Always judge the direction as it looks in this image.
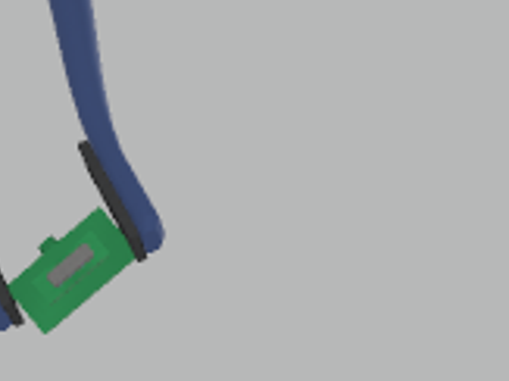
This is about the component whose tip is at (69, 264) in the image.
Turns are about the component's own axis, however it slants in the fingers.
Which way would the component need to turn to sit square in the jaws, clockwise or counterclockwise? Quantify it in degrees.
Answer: Clockwise, 13°
